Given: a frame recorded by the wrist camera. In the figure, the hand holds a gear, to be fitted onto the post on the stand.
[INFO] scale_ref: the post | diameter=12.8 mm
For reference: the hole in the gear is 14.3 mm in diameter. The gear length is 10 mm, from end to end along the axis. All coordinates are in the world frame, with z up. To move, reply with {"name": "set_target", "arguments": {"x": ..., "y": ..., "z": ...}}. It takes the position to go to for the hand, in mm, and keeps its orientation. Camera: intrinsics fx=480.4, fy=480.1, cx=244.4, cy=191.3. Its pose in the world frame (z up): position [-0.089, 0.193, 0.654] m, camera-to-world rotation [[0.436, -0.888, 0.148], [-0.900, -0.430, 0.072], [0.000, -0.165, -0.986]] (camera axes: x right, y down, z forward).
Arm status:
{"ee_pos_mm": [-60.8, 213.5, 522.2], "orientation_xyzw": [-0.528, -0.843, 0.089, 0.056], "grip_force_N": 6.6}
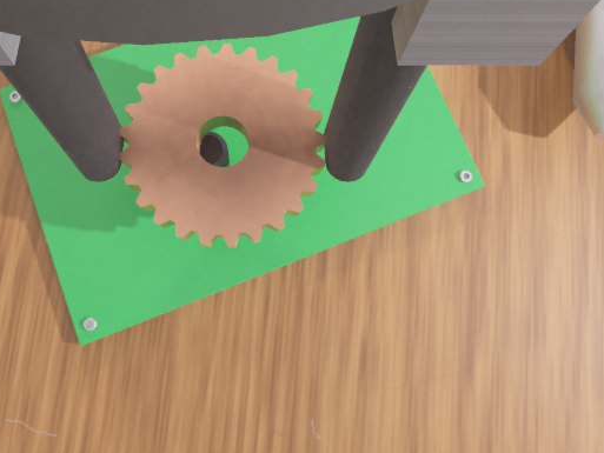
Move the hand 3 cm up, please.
{"name": "set_target", "arguments": {"x": -60.8, "y": 213.5, "z": 552.2}}
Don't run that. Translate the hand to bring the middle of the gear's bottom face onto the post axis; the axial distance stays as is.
{"name": "set_target", "arguments": {"x": -61.3, "y": 219.4, "z": 522.2}}
